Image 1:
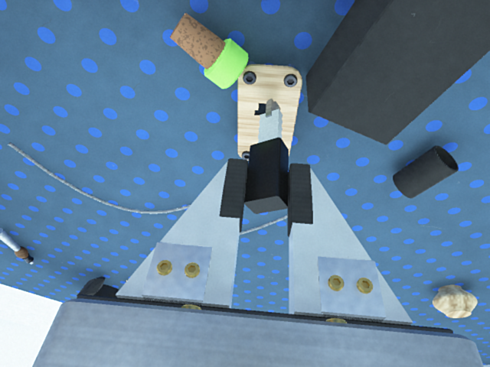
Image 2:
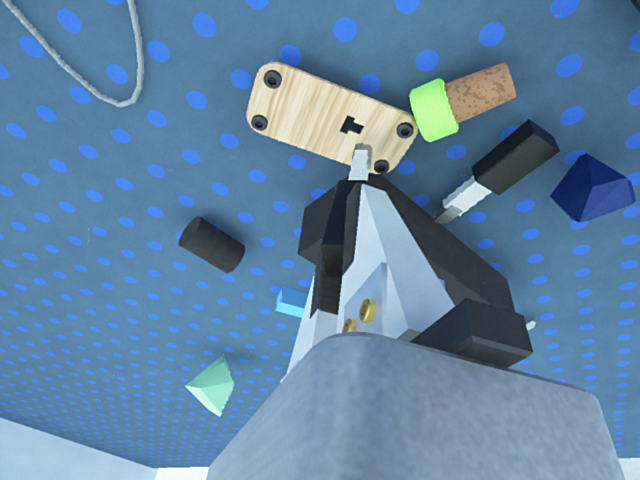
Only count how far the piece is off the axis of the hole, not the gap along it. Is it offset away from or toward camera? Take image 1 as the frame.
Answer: Toward

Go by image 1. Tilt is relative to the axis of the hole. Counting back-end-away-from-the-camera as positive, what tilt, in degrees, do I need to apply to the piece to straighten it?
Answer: -7 degrees

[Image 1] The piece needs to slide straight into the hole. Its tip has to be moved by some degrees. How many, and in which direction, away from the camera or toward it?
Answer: 7 degrees, away from the camera.

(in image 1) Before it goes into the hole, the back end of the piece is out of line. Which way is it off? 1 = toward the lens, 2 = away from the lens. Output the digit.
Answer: 2

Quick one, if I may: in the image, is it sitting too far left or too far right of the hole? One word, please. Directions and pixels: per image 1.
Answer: right

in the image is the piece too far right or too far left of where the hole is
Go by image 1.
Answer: too far right

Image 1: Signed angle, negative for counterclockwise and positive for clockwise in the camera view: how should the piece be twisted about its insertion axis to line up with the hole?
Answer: 30°

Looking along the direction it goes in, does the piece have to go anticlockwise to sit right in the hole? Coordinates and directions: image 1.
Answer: No
